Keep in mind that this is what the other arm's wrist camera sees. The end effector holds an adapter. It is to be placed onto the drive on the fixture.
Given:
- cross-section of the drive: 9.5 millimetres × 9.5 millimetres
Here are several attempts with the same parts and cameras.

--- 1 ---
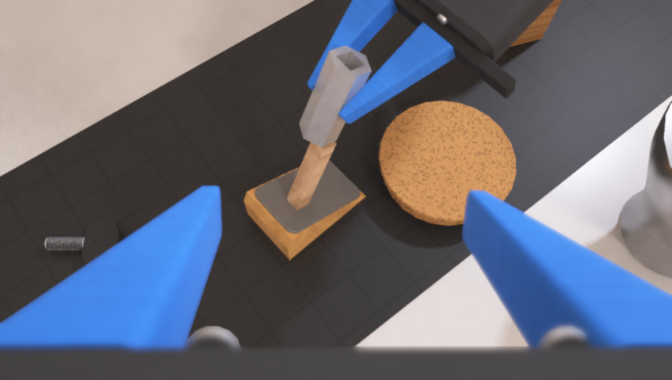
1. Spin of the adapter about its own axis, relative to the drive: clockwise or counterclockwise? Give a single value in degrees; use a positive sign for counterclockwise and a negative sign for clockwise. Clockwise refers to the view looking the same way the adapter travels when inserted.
0.0
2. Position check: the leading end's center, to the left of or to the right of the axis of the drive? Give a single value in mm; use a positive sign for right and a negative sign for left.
-4.8
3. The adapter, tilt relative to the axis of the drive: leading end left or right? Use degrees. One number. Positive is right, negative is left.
-1.3
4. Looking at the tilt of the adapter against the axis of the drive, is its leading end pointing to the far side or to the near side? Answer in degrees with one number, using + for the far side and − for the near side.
3.3
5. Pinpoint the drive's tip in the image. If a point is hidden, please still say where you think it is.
(324, 140)

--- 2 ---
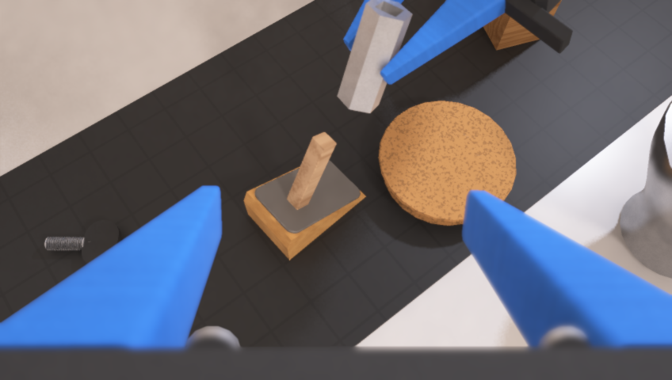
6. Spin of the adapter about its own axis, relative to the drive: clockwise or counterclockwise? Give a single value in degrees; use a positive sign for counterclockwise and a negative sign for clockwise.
15.9
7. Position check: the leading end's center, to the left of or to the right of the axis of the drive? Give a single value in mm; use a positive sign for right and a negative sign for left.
6.8
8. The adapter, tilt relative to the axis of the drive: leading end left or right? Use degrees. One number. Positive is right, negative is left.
5.4
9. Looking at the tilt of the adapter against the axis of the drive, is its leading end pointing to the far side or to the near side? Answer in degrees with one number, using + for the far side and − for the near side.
-3.1
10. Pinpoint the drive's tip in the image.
(324, 140)

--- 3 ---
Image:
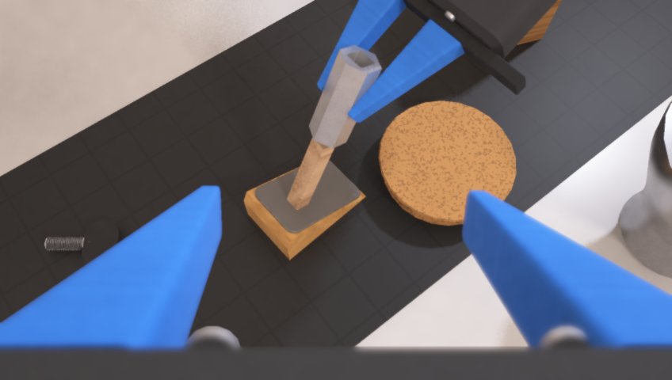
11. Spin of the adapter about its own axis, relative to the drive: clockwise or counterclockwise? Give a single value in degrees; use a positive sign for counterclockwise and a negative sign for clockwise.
0.0
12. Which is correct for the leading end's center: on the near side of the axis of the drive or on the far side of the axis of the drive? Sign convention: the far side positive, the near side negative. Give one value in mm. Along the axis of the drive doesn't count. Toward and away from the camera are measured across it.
-0.1
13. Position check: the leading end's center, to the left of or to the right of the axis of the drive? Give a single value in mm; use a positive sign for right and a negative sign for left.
0.1
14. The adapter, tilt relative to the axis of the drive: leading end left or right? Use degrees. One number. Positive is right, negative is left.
0.0
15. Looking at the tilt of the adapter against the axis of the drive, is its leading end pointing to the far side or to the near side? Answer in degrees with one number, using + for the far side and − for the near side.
0.0
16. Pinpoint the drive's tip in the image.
(324, 140)

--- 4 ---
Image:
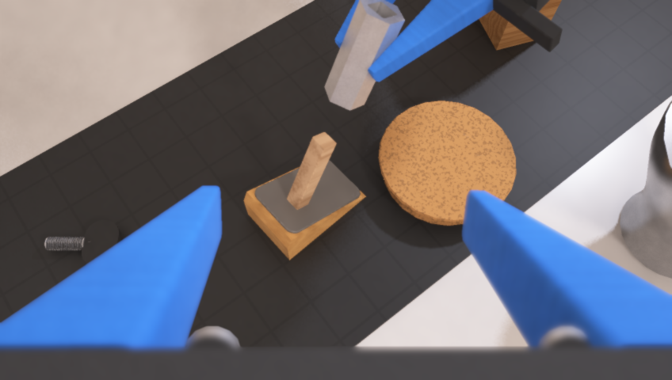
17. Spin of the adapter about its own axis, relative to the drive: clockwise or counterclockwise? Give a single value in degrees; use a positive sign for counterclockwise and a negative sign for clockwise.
0.0
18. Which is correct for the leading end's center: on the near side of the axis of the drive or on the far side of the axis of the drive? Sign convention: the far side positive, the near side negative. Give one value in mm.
0.0
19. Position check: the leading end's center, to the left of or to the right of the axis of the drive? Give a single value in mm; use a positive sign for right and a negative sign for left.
0.0
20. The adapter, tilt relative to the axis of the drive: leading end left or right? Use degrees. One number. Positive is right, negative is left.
0.0
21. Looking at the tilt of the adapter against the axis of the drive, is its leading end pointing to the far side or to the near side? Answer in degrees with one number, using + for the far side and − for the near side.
0.0
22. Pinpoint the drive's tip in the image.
(324, 140)

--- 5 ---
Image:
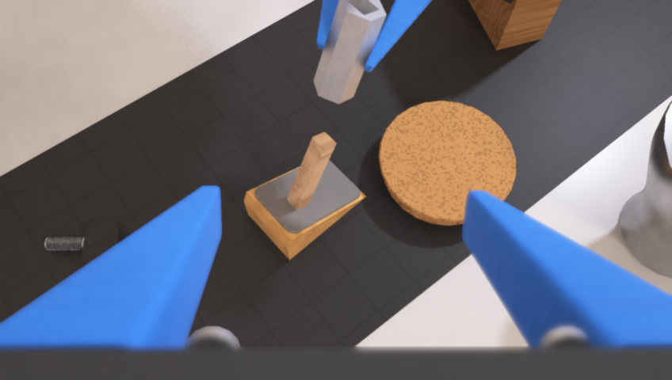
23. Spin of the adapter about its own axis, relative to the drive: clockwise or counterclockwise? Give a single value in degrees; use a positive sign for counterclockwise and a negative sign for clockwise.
0.7
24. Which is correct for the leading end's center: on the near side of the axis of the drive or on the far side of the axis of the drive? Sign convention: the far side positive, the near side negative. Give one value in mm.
3.5
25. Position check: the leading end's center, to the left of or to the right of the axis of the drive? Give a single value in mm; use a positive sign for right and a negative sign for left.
-6.0
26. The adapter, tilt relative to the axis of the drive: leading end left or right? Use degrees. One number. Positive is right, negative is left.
2.2
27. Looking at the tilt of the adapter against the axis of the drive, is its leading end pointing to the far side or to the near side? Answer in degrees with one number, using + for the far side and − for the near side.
4.6
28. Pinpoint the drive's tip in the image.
(324, 140)

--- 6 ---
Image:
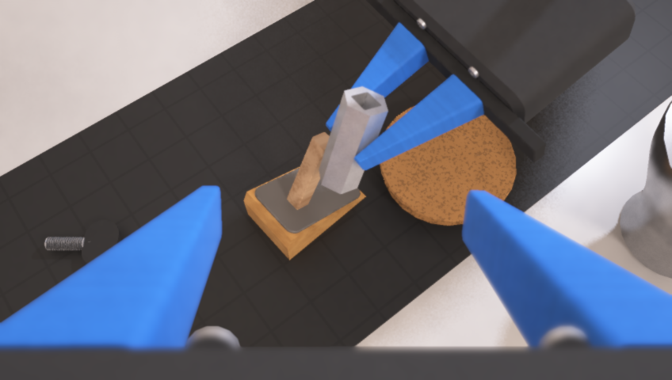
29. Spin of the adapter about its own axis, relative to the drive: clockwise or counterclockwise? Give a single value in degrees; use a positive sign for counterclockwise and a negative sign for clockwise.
-8.6
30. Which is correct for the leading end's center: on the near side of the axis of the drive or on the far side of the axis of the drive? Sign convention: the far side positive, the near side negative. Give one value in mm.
-23.1
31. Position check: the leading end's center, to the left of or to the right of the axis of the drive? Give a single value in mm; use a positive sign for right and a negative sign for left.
14.0
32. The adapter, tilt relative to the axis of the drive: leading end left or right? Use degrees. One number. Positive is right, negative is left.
5.0
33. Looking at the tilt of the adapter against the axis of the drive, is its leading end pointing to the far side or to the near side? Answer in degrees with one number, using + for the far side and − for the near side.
-1.0
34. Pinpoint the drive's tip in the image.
(324, 140)

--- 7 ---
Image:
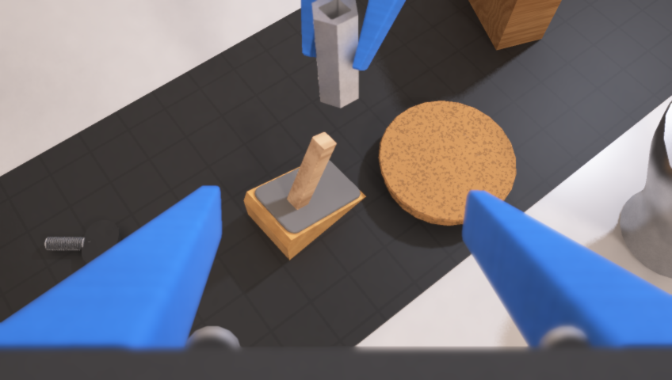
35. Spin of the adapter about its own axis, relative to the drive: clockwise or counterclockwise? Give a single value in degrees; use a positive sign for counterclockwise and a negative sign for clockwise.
-8.9
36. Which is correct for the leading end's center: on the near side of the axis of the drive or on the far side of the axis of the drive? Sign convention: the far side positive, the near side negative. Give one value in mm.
0.1
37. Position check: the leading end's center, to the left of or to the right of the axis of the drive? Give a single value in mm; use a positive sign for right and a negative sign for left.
-3.1
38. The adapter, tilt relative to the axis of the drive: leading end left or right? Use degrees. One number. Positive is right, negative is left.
18.2
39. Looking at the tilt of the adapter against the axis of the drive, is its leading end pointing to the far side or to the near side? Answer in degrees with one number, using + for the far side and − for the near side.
13.7
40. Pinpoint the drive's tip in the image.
(324, 140)

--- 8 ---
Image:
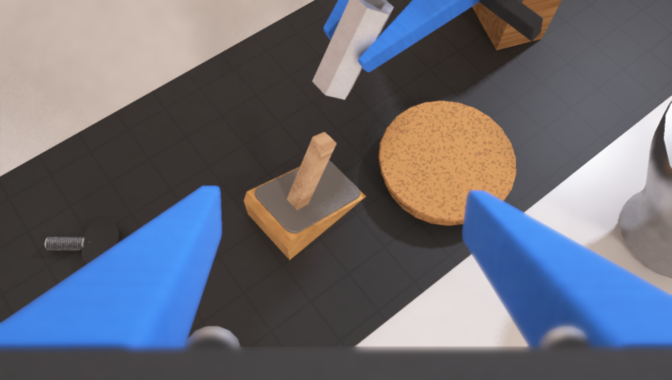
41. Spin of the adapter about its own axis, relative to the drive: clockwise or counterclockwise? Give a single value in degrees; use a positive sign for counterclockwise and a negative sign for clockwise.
24.7
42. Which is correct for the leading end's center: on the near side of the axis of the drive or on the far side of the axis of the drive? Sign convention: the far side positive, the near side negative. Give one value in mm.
7.3
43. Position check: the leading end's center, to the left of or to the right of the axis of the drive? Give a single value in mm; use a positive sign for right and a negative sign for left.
-7.3
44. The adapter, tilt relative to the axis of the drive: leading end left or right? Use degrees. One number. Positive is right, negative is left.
-2.9
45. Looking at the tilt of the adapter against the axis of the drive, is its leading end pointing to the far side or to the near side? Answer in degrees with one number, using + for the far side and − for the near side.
-4.0
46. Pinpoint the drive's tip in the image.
(324, 140)
